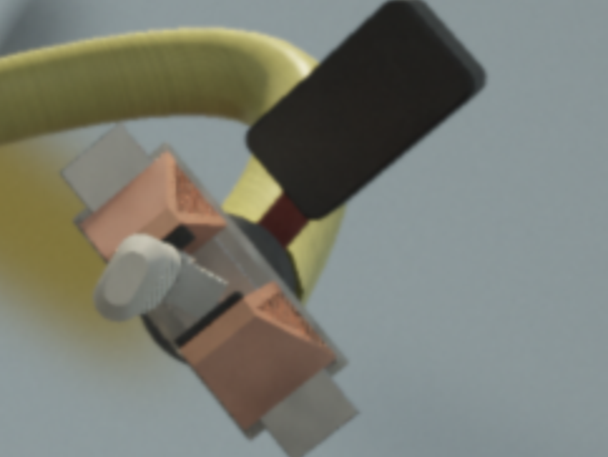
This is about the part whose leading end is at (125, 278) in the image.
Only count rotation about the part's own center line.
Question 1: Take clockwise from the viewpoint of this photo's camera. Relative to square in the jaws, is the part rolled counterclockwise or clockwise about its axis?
Counterclockwise
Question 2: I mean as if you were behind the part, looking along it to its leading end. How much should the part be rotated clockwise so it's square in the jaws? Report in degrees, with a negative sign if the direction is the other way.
-21
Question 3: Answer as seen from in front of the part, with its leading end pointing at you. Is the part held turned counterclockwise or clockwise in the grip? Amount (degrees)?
Counterclockwise, 21 deg
